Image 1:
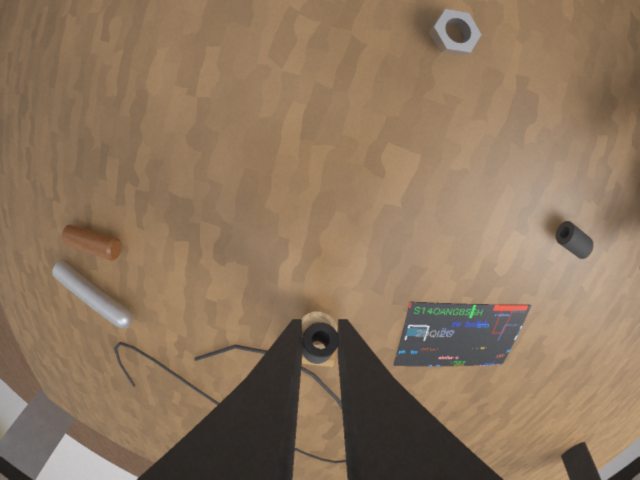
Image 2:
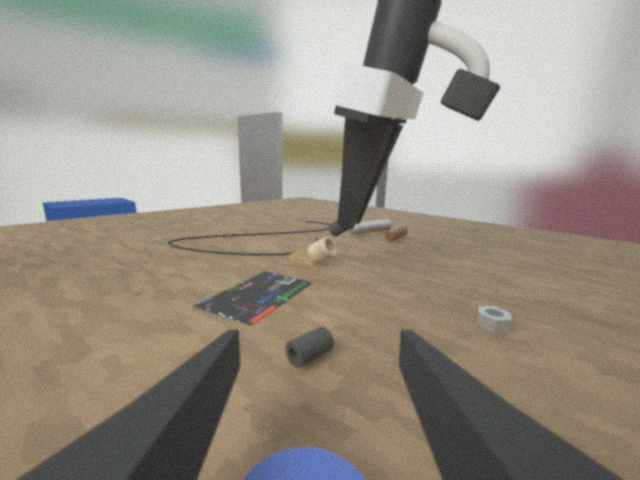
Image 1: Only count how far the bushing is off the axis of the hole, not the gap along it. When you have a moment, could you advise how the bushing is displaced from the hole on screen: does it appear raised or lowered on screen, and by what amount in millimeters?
Lowered, 13 mm
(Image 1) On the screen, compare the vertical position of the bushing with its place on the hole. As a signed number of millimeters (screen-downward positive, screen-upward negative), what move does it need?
-13 mm
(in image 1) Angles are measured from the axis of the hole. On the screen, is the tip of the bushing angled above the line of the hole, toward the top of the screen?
Yes
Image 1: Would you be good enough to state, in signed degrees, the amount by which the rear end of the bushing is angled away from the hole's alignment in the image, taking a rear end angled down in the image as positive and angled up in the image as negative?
+4°
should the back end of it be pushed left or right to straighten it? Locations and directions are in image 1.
left
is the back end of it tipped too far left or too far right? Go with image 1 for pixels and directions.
right
